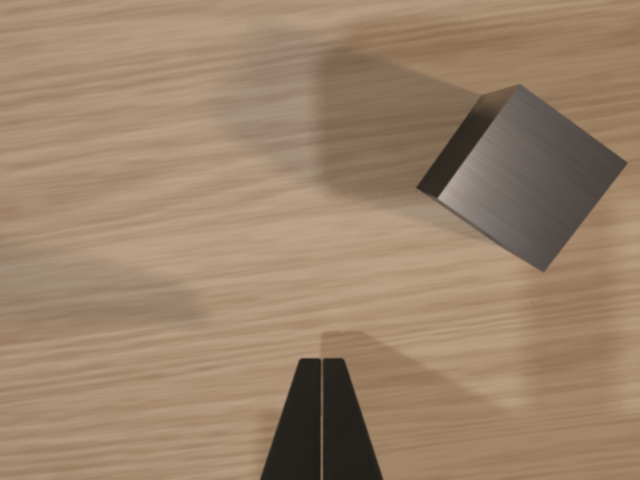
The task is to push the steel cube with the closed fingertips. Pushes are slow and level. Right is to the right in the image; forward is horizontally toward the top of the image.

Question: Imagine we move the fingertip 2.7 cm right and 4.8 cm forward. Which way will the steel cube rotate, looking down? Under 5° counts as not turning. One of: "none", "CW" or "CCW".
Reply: CW

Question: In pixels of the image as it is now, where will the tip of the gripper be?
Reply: (473, 122)

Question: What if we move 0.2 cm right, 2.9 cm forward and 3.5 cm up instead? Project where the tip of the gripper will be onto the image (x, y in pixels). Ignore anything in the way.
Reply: (338, 262)

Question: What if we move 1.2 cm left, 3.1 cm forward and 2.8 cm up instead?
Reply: (235, 239)
